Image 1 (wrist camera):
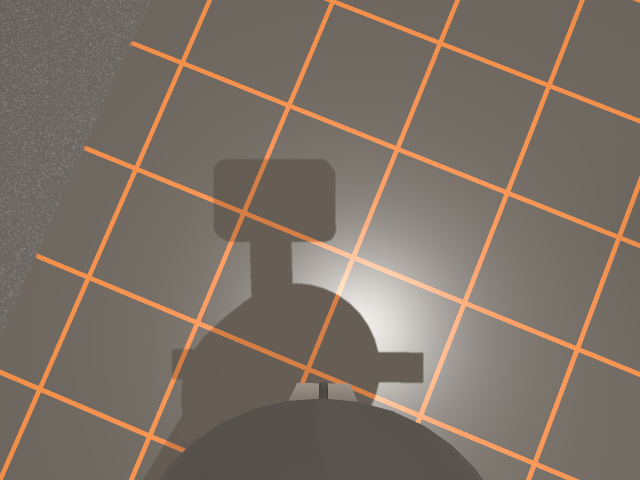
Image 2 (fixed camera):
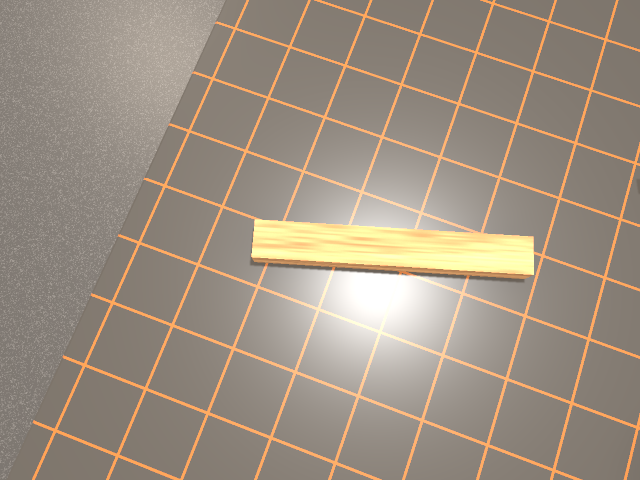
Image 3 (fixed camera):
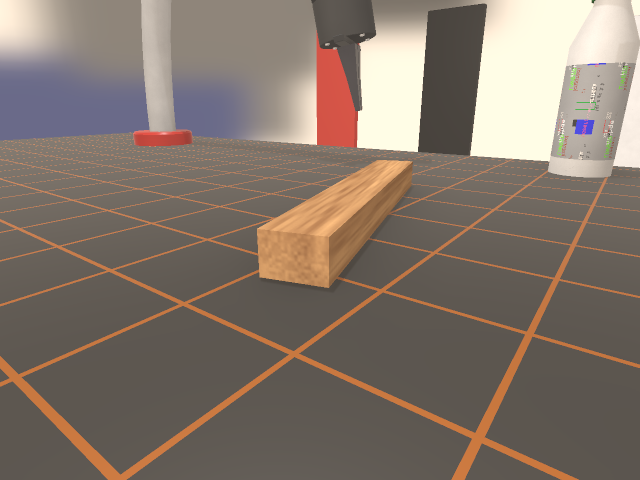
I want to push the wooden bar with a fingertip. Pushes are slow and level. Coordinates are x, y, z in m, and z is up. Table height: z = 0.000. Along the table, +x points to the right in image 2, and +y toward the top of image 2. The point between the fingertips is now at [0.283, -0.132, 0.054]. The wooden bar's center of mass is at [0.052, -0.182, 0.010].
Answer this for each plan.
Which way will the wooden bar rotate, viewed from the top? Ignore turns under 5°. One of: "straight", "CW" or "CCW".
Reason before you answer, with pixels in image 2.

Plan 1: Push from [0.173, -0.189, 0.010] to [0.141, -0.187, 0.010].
Center of mass: [391, 249]
Path: [557, 259] to [513, 256]
The line of the push goes through the center of mass.
That leaves almost no lever to turn it.
Answer: straight
